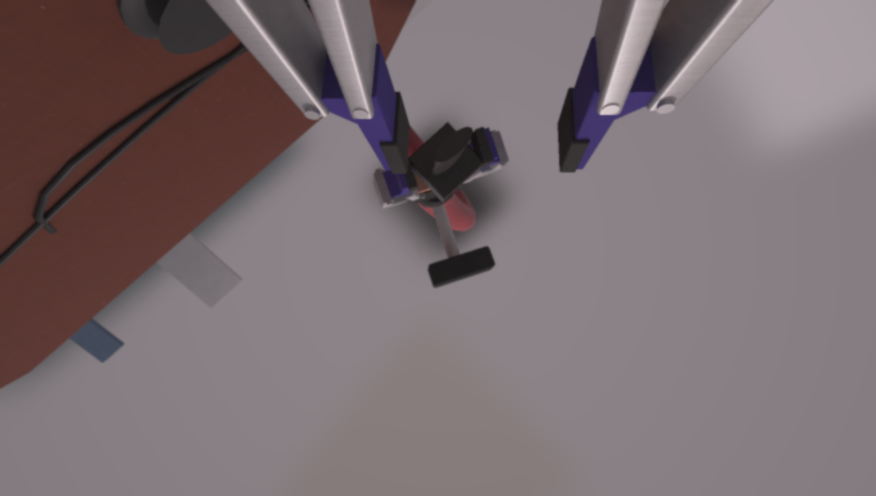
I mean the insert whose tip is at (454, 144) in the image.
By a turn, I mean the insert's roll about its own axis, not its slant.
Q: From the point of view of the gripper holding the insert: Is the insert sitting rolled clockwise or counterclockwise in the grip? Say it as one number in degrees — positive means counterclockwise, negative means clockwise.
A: -24

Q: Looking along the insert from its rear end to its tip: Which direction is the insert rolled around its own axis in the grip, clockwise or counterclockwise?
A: clockwise

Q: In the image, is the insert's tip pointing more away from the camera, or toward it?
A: toward

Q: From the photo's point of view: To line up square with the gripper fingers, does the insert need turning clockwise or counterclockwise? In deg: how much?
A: 24° clockwise
